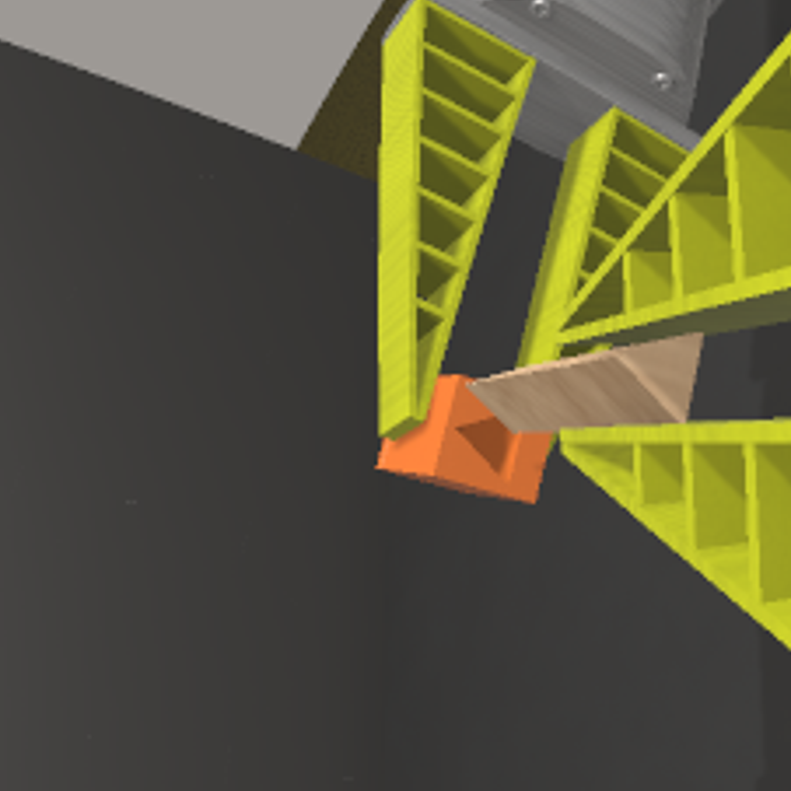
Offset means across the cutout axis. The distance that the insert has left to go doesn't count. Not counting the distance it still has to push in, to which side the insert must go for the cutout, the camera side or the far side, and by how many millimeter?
To the far side, 2.9 mm.
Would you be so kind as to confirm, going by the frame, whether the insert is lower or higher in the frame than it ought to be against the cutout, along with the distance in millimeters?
Higher, 8.0 mm
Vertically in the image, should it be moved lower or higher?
Lower
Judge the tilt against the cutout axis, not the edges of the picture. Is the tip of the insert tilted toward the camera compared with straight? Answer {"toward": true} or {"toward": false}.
{"toward": false}
